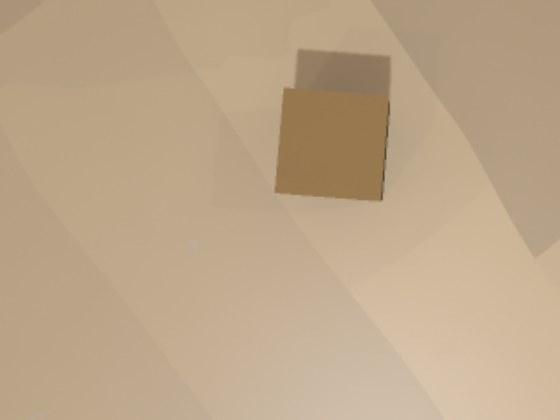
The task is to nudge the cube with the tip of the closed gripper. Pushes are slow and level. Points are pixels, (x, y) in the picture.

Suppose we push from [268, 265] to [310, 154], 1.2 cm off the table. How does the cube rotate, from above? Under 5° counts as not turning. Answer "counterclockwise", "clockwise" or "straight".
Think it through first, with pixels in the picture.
In the picture, it goes mostly up.
The center of mass is at [336, 148].
The push's line passes left of the center of mass.
Pushing up, left of the center of mass, turns it clockwise.
Answer: clockwise
